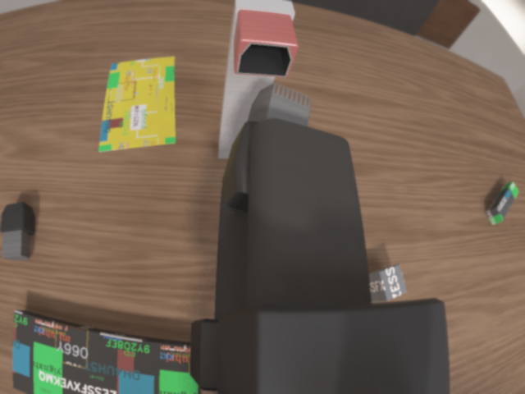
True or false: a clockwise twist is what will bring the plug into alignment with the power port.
False
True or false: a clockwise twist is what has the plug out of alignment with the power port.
True
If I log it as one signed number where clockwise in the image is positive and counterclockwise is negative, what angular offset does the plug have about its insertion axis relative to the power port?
10°
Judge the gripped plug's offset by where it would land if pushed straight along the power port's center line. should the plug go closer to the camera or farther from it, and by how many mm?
closer to the camera, 1 mm
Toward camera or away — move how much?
1 mm toward the camera.
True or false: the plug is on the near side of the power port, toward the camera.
False
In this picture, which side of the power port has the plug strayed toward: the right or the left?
It has strayed toward the right.
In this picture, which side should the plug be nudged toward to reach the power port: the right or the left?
It should be nudged toward the left.
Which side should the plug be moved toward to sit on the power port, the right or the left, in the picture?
left
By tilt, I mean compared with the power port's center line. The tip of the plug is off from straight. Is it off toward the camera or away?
away
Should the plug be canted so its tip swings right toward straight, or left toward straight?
Left
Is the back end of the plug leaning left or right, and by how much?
Left, 15°
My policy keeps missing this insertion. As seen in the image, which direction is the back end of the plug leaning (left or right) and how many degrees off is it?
Left, 15 degrees
